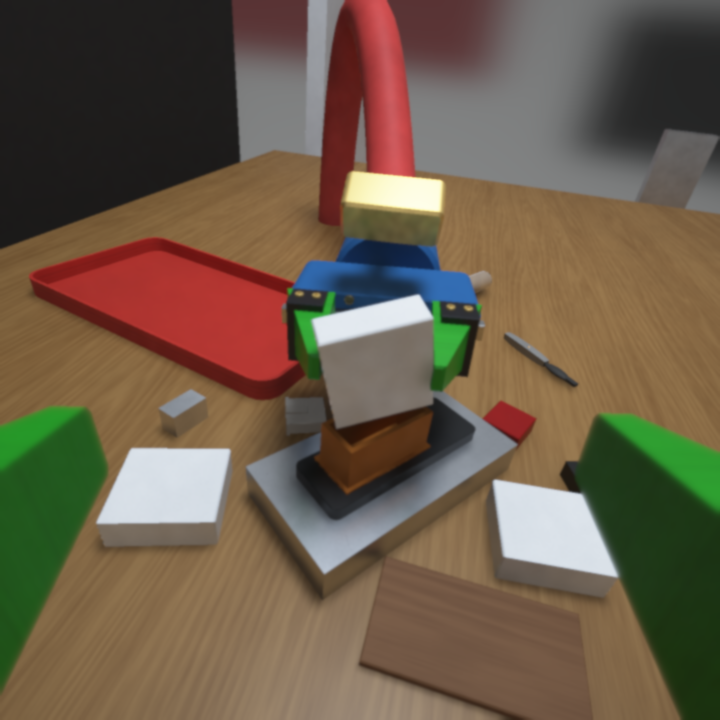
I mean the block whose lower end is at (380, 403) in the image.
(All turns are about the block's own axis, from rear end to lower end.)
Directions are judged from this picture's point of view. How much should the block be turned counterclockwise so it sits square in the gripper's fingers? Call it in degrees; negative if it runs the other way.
-19.5
